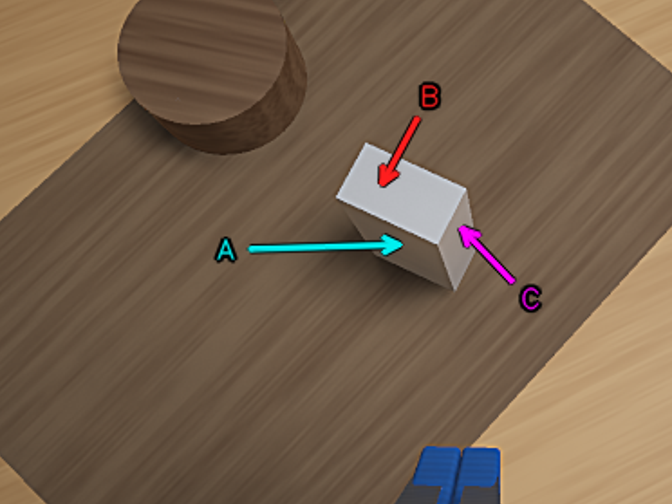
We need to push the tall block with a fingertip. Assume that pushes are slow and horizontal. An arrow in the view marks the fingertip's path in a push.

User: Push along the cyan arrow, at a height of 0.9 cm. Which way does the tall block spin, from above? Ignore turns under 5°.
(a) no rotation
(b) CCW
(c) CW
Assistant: a
